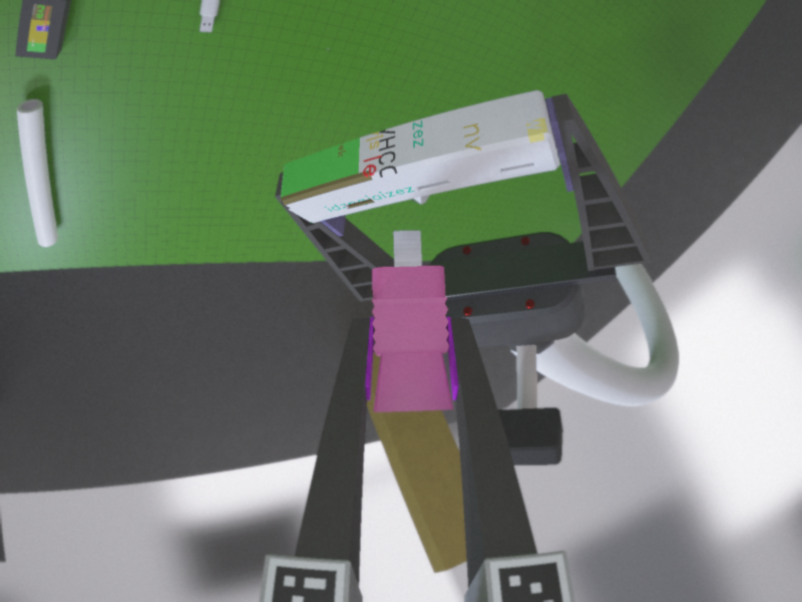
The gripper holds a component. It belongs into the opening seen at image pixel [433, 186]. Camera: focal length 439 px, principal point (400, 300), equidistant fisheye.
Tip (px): (406, 231)
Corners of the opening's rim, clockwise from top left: (417, 187), (447, 181), (449, 184), (420, 190)
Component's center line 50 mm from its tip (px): (411, 372)
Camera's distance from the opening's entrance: 14.2 cm
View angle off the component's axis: 72 degrees
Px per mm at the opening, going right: 3.1
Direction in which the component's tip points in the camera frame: [-0.03, -0.99, 0.15]
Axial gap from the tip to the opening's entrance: 0.7 cm
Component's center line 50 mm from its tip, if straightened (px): (409, 372)
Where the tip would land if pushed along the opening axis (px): (406, 214)
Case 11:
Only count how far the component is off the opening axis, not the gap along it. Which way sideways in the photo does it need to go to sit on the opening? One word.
right
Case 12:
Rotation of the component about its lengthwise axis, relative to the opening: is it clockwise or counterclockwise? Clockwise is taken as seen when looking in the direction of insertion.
Clockwise
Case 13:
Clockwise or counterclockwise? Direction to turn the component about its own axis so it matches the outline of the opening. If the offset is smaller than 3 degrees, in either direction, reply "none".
Counterclockwise
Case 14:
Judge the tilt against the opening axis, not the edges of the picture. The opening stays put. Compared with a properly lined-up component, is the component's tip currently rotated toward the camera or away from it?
The tip is rotated 5° toward the camera.
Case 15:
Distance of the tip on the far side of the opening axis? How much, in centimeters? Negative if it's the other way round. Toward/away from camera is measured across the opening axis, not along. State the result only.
+2.1
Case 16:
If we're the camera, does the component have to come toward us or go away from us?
toward us
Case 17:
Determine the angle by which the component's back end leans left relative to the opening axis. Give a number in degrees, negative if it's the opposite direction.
-1
